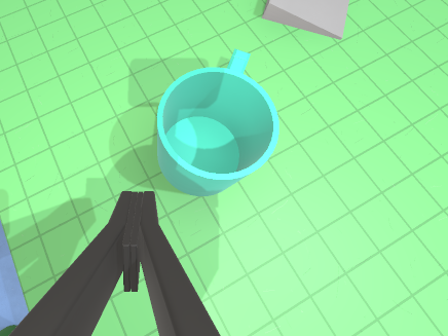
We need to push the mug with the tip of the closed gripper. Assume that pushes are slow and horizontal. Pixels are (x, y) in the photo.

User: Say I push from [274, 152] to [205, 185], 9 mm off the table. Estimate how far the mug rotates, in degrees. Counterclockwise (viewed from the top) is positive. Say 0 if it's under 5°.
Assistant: -45
